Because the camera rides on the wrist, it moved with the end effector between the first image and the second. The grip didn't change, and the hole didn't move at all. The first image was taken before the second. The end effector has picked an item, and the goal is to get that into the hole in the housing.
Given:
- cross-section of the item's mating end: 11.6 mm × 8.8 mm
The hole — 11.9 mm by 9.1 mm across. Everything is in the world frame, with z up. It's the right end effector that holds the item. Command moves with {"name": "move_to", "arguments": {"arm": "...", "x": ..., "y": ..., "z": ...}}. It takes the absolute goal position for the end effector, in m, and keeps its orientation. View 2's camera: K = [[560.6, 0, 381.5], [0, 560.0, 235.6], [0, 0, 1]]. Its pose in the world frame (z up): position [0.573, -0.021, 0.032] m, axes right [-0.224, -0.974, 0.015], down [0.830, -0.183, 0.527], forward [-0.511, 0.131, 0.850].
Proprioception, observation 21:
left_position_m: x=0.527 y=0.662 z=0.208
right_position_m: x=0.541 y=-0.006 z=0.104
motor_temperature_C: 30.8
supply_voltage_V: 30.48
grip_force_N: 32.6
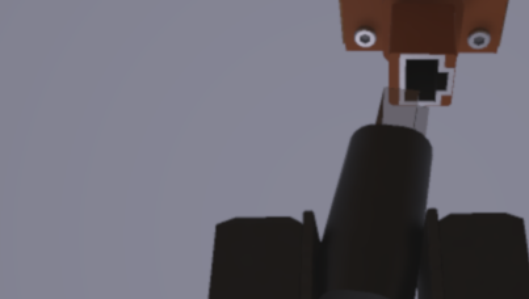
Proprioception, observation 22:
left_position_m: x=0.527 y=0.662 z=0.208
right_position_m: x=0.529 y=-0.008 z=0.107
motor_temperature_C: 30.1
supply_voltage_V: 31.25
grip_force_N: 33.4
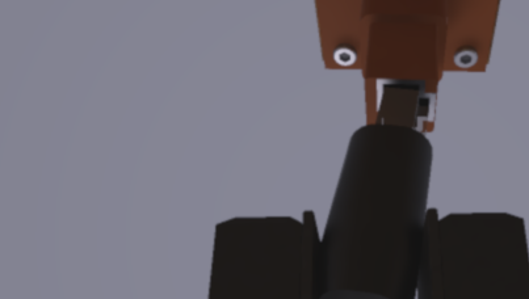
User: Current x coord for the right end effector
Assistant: 0.529 m
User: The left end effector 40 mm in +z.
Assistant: {"name": "move_to", "arguments": {"arm": "left", "x": 0.527, "y": 0.662, "z": 0.248}}
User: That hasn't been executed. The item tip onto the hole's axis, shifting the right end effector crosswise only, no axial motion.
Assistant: {"name": "move_to", "arguments": {"arm": "right", "x": 0.529, "y": -0.008, "z": 0.108}}
